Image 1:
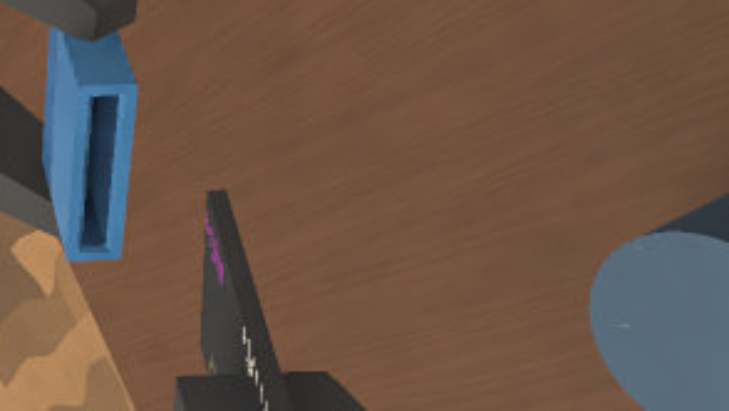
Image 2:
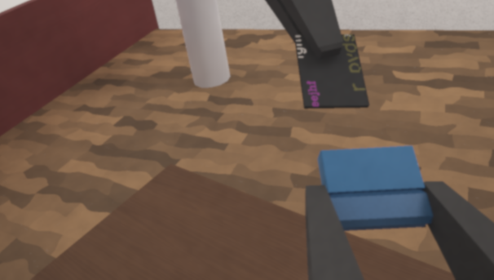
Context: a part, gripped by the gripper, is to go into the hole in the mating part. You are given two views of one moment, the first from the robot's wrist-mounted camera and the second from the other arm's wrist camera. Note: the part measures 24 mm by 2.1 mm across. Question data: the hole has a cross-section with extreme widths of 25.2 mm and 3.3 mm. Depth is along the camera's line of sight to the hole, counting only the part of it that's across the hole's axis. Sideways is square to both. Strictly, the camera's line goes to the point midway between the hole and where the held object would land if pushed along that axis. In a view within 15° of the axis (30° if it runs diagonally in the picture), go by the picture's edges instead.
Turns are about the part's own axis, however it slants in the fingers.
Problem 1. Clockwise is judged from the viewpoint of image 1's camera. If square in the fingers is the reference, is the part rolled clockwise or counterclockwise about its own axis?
Counterclockwise
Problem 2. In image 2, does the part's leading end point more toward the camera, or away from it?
Toward
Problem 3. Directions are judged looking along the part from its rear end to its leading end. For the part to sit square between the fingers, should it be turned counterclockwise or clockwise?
Clockwise
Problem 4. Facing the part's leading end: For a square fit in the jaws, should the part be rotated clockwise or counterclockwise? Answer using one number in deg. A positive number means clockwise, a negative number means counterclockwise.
-4
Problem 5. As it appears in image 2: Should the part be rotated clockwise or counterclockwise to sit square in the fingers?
Counterclockwise
